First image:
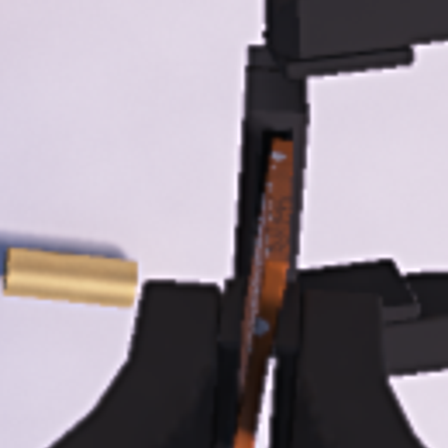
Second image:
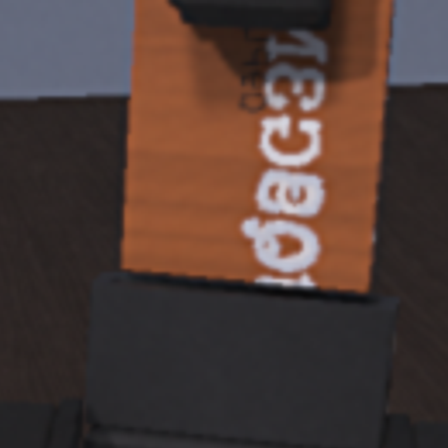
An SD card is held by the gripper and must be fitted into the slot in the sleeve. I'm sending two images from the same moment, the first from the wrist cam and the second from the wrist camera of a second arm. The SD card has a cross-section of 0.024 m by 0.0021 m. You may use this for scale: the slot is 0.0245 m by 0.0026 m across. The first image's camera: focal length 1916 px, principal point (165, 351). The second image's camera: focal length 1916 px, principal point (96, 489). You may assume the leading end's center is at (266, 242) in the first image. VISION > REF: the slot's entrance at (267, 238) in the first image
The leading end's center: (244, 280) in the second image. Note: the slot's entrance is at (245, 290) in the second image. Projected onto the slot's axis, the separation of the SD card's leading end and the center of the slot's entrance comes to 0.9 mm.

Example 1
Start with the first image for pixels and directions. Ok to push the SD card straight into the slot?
Not yet. Turn the SD card 5 degrees anticlockwise, as seen from its back end. Then push it straight in.

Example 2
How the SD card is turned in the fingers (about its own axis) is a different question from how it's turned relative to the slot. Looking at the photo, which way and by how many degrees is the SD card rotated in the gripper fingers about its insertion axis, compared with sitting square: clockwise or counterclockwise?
clockwise, 5°

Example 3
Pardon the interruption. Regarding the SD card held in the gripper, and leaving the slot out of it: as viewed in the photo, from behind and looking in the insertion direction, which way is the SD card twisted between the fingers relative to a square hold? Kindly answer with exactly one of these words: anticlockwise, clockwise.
clockwise
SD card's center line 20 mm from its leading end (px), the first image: (260, 321)
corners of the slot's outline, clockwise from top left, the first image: (262, 131), (287, 132), (271, 339), (248, 338)
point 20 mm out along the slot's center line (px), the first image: (265, 314)
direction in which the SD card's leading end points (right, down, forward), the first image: [0.08, -0.44, 0.89]
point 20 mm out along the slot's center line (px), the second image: (261, 78)
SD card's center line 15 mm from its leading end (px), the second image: (255, 121)
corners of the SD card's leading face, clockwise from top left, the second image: (121, 270), (127, 267), (370, 290), (367, 293)
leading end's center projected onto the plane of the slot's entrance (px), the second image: (243, 289)
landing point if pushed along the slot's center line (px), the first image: (266, 239)
